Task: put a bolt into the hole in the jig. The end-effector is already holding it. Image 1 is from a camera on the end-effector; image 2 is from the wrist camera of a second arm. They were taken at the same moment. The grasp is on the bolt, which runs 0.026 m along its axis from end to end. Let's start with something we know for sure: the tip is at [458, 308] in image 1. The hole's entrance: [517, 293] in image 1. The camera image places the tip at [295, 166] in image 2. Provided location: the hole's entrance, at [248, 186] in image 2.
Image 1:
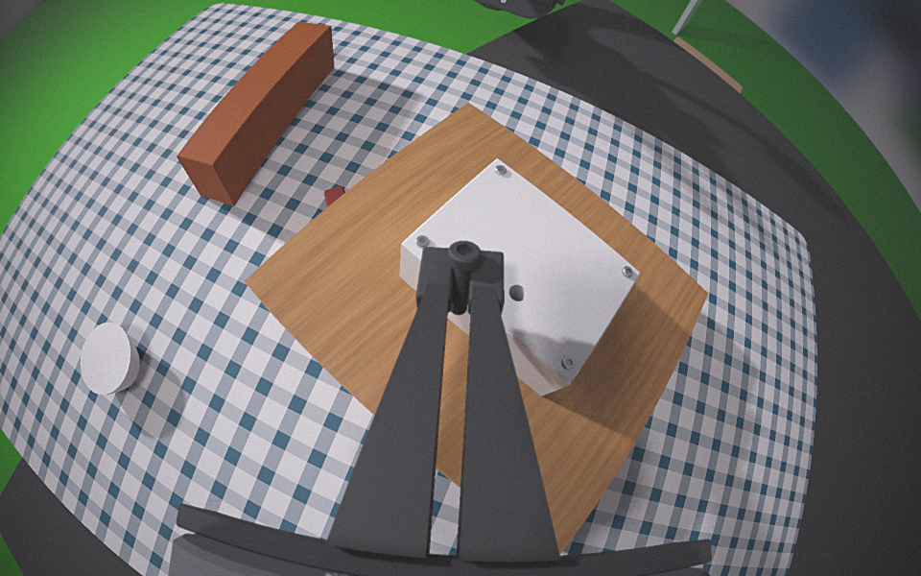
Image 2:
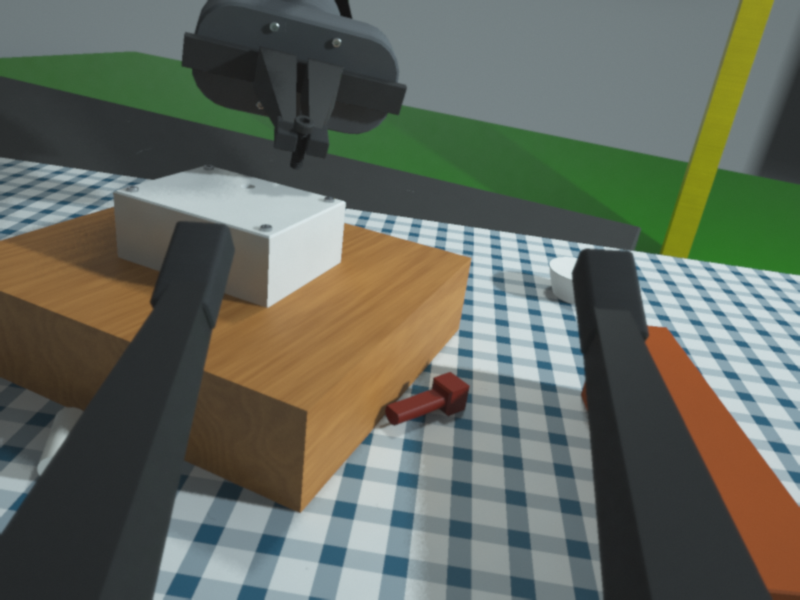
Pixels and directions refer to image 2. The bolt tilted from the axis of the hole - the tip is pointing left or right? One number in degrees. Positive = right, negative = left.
-6
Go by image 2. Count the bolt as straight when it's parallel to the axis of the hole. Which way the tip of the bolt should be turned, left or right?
It should be turned to the right.
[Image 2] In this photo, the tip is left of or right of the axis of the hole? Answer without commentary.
Right
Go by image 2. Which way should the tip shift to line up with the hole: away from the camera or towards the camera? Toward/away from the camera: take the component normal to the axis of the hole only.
Towards
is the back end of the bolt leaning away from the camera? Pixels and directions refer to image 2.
no
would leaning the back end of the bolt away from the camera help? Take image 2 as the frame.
yes
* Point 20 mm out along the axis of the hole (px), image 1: [535, 269]
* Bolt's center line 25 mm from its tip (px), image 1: [464, 251]
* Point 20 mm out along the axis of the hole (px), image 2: [248, 143]
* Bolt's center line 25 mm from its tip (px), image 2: [304, 121]
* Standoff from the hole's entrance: 7.7 mm
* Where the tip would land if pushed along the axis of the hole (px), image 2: [295, 182]
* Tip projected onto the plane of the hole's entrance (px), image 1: [454, 316]
